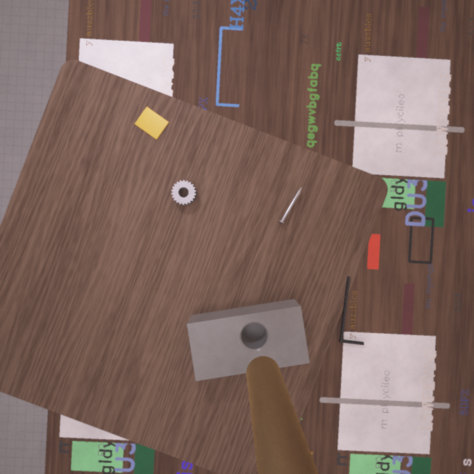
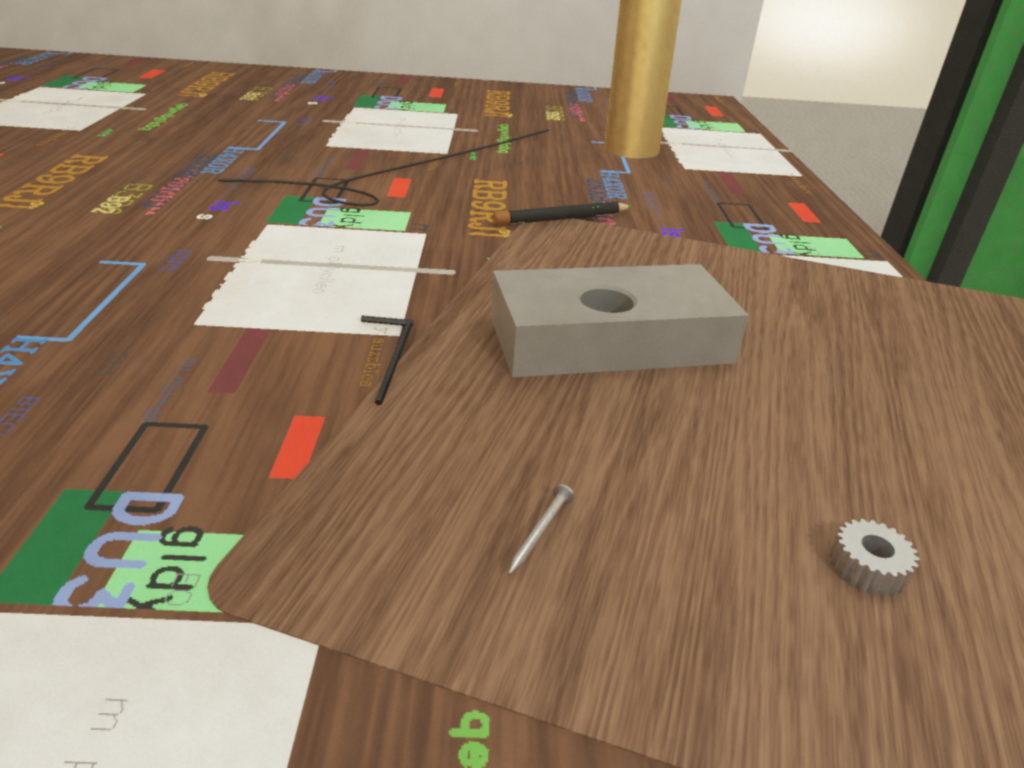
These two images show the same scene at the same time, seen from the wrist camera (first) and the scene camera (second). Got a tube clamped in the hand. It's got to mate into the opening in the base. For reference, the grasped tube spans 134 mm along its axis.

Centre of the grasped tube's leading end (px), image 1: [263, 372]
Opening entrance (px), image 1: [254, 336]
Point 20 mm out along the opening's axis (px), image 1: [256, 344]
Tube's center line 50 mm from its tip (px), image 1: [275, 425]
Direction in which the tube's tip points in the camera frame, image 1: [-0.03, -0.01, 1.00]
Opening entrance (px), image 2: [607, 298]
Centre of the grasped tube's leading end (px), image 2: [631, 149]
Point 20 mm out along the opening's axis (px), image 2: [612, 263]
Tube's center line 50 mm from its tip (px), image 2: [646, 30]
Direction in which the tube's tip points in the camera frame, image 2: [-0.04, 0.83, 0.55]
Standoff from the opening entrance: 7.9 cm
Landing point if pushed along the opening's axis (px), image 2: [608, 303]
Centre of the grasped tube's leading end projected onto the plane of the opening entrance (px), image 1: [254, 331]
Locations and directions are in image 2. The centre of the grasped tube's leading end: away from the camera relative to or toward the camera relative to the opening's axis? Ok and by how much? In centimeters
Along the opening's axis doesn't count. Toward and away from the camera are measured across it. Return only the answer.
Toward, 0.5 cm
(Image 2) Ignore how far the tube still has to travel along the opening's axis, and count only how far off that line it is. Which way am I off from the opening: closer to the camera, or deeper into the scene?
Closer to the camera.
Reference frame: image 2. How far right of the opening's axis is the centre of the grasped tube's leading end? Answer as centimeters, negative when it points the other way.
0.1
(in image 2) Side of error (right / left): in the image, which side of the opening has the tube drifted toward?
Right
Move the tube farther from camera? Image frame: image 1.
Yes
